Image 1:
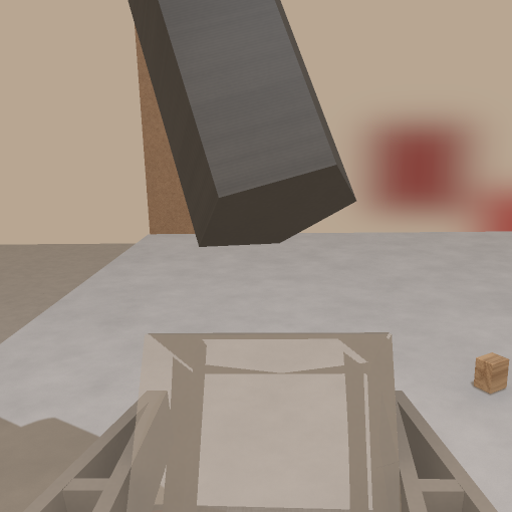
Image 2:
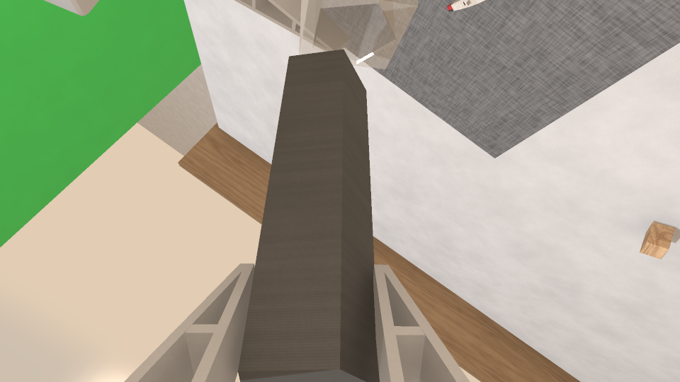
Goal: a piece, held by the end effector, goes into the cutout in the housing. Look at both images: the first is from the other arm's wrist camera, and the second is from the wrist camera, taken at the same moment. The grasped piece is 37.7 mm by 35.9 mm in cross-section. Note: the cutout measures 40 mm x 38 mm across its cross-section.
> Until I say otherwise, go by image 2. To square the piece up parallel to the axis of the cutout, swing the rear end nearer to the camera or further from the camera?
Further

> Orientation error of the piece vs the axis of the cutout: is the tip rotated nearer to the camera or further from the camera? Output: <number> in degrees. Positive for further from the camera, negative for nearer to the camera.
19
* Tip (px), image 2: (323,84)
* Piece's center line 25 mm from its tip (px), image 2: (320,122)

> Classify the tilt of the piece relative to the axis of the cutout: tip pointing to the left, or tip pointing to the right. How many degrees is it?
Right, 1 deg
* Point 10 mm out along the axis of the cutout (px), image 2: (353,52)
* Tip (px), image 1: (279,213)
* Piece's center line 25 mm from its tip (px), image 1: (246,116)
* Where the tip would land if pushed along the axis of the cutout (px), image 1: (276,343)
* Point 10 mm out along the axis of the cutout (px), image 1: (276,313)
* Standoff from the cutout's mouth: 29 mm
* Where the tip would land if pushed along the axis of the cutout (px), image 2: (324,32)
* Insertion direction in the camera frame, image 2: [0.00, -0.95, 0.32]

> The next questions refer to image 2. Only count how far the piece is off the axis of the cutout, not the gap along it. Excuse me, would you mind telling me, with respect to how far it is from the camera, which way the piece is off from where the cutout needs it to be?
Too near the camera

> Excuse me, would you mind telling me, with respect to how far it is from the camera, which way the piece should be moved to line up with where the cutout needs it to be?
Farther from the camera
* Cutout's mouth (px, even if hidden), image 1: (276,357)
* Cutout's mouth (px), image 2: (353,35)

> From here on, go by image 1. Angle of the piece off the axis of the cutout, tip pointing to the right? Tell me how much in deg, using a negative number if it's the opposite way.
18

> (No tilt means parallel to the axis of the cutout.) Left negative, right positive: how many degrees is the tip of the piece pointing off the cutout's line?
18°
